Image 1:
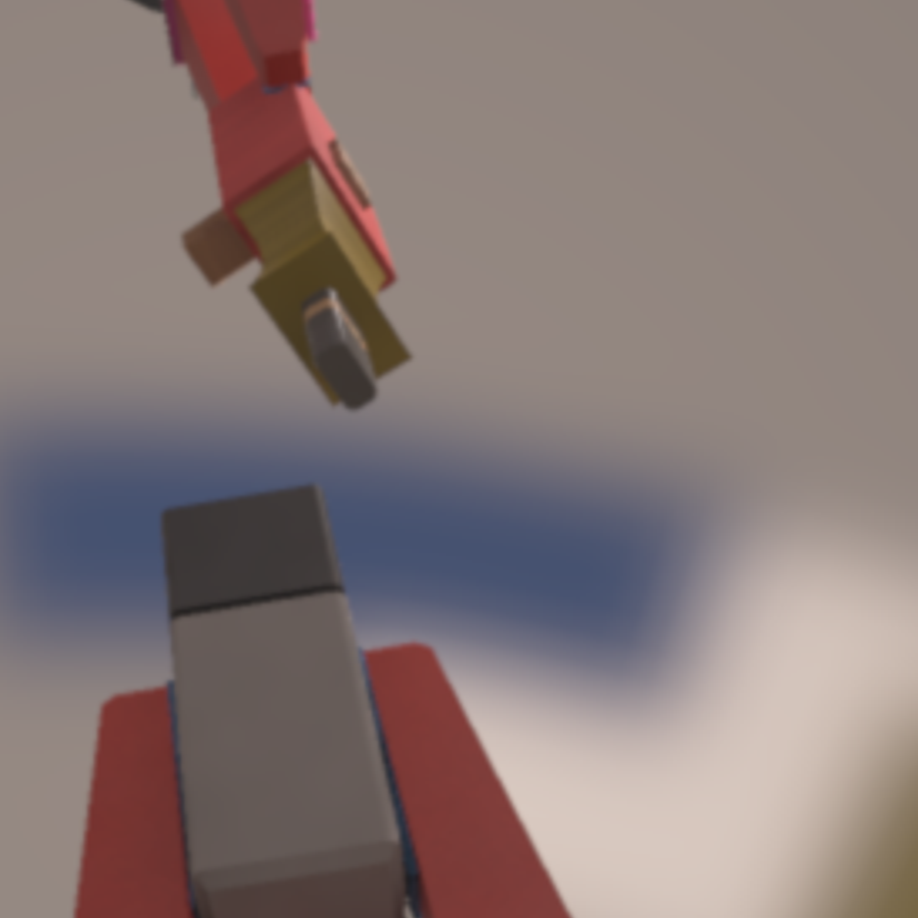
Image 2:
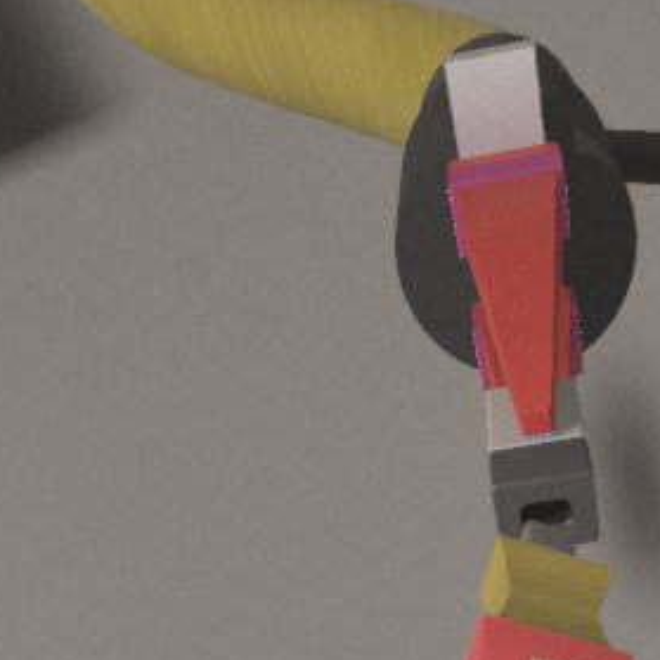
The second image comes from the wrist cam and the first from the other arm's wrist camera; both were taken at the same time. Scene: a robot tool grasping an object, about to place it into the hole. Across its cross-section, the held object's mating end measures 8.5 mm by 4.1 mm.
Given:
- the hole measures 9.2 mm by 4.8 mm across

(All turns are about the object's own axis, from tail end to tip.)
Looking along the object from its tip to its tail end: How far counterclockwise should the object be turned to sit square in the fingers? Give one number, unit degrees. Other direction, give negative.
-25
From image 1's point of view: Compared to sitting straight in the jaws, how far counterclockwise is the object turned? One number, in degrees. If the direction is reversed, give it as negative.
25
